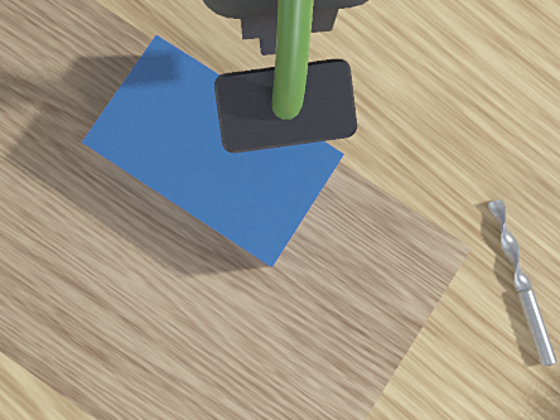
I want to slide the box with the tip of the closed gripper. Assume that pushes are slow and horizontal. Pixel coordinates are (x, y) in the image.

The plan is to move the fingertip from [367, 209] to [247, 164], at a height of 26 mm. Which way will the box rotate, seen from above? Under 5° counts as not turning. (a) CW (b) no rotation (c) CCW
b
